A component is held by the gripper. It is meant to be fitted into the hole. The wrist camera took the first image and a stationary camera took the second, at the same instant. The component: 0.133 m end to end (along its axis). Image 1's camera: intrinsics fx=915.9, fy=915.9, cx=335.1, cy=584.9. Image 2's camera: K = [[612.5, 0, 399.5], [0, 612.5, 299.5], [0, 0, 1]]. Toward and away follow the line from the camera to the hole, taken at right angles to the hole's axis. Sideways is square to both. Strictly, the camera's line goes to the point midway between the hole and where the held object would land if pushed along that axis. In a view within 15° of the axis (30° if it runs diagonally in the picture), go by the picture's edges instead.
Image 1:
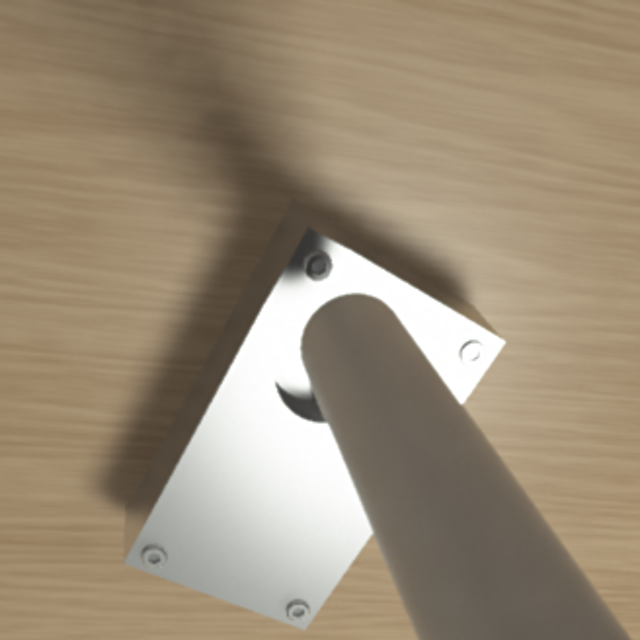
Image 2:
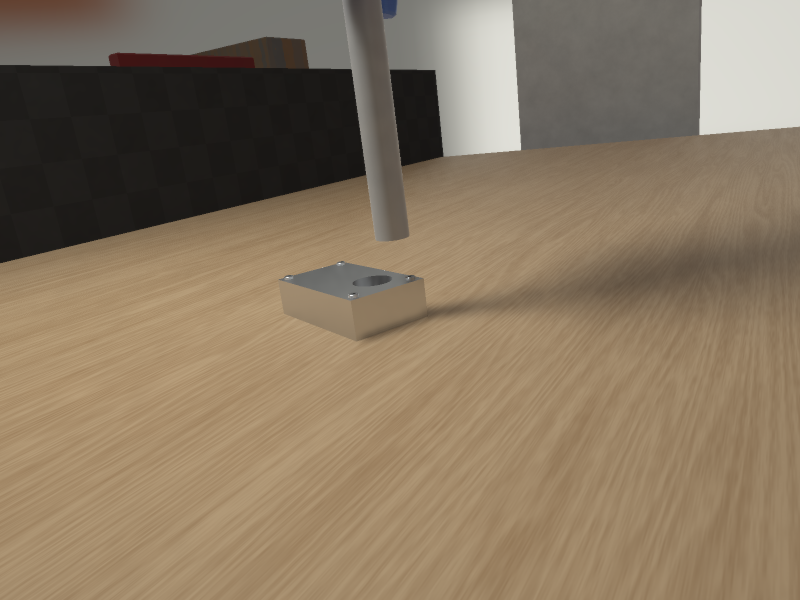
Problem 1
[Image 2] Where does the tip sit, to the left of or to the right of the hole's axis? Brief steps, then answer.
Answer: Tip at (392, 237), hole at (372, 280)
Gap along the axis ≈ 26.0 mm
Pushed straight in, it lands at (397, 280)
Its miss has a component of 25.1 px to the right
Scale that way ≈ 1.68 px/mm
Offset = 25.1 / 1.68 = 14.9 mm
=> Right
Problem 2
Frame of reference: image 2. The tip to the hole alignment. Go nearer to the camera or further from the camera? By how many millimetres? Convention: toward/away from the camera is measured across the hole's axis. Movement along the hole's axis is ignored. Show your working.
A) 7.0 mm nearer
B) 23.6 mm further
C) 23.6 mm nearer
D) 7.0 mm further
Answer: Image 2: tip at (392, 237), hole at (372, 280)
Image 1: tip at (352, 345), hole at (329, 373)
Let g be the gap along the axis, d the offset away from image 2's camera, and s the offset to the right in image 2
s ≈ 15.0 mm
In image 2 it looks 23.5 mm out along the axis: 0.97 g + 0.24 d - 0.01 s = 23.5
In image 1 it looks 5.9 mm across the axis (right is positive): -1.0 d - 0.07 s = 5.9
Solving: g = 26.1 mm, d = -7.0 mm
=> D
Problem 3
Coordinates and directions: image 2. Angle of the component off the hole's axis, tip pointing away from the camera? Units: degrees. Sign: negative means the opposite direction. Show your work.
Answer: If it were straight, the component would be seen about 80° from end-on
It's seen about 78° from end-on
Its back end leans 80 - 78 = 2° nearer to the camera, so its tip points further from the camera
=> 2
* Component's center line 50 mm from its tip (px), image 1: (424, 474)
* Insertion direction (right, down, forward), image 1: [-0.17, -0.58, 0.80]
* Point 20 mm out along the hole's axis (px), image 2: (368, 248)
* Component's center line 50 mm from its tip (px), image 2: (381, 149)
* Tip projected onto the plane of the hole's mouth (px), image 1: (329, 299)
